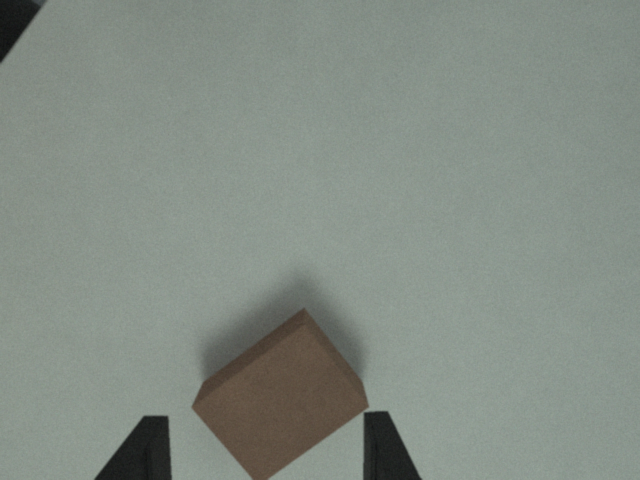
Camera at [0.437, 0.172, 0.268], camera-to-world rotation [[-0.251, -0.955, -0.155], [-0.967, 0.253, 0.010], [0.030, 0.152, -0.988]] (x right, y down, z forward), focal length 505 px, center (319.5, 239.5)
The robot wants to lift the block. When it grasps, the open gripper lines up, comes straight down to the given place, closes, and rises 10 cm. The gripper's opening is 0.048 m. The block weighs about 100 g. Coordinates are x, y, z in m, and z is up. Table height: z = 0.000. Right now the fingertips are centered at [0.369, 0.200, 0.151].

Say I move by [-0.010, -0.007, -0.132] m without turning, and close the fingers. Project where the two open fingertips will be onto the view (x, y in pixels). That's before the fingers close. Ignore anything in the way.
[257, 322] and [351, 321]

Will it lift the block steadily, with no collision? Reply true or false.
false
